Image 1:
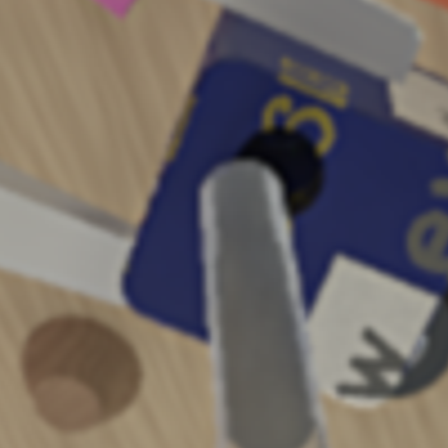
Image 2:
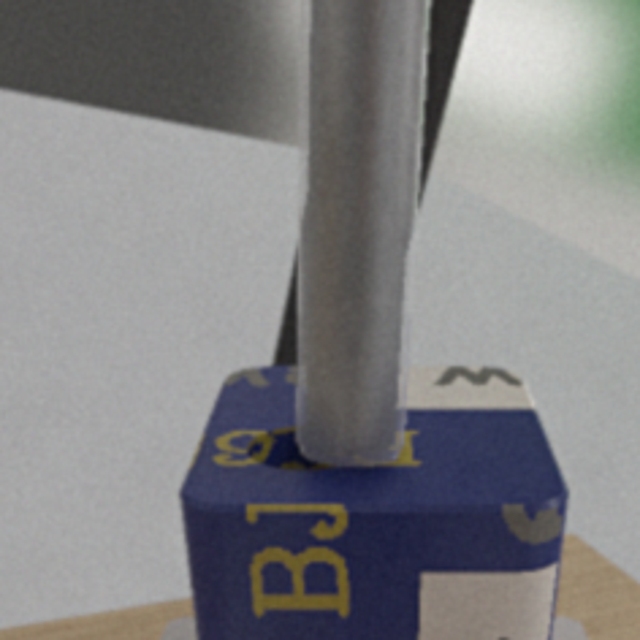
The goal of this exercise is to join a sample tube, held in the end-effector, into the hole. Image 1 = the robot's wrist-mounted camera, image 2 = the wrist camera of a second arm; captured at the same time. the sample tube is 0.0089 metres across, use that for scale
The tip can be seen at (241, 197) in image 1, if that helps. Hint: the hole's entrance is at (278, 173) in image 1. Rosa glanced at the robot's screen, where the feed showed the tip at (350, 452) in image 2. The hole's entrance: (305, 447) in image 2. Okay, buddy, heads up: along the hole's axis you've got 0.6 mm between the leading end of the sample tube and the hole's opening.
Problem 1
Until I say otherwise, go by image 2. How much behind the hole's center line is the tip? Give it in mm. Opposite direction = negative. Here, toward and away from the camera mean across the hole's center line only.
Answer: -3.0
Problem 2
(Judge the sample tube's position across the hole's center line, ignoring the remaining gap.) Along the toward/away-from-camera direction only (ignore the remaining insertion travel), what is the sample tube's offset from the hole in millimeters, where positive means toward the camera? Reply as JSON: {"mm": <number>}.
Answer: {"mm": 3.0}
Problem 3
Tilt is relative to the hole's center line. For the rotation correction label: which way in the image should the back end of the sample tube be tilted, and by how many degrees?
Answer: Left, 3°
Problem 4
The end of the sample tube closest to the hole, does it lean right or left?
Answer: It leans left.
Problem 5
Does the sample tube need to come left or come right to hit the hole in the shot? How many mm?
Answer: Left, 3.8 mm
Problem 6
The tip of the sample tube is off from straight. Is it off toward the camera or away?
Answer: toward
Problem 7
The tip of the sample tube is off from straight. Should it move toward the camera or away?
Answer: away
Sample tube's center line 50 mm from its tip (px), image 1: (268, 408)
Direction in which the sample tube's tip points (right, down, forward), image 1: [-0.06, -0.55, 0.83]
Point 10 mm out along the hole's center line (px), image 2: (301, 330)
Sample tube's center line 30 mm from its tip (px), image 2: (363, 32)
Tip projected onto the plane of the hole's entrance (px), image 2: (350, 459)
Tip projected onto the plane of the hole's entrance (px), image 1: (241, 195)
